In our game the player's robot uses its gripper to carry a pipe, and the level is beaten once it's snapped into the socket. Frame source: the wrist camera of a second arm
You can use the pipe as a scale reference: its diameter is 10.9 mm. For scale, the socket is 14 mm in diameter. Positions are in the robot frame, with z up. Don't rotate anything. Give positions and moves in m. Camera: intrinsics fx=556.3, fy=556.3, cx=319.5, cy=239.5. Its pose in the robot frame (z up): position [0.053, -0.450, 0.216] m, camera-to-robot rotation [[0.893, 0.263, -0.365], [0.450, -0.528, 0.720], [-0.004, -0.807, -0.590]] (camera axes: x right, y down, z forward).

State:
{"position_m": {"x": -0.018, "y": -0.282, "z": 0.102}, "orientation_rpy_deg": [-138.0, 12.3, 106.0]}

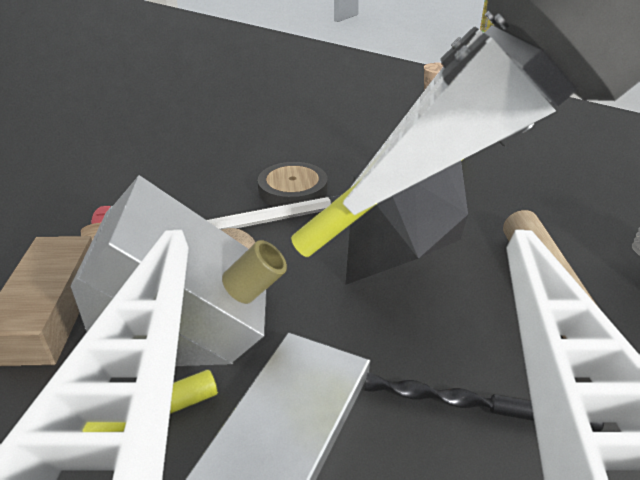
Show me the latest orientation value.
[-138.0, 12.3, 106.0]

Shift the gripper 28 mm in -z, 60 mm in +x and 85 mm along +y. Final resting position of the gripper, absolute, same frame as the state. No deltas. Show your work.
Now at {"x": -0.018, "y": -0.282, "z": 0.102}
Move by {"x": 0.060, "y": 0.085, "z": -0.028}
x: -0.018 + 0.060 = 0.042
y: -0.282 + 0.085 = -0.197
z: 0.102 - 0.028 = 0.074
Answer: {"x": 0.042, "y": -0.197, "z": 0.074}
